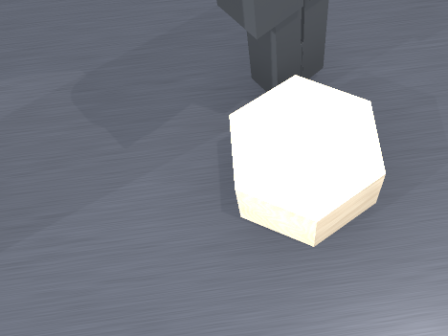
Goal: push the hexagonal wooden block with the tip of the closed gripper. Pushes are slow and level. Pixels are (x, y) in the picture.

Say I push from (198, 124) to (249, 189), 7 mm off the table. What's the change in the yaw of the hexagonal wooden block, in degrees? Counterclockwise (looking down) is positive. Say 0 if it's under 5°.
25

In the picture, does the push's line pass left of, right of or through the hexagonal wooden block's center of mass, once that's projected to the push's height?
Left of it

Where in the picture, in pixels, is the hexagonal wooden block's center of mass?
(304, 160)
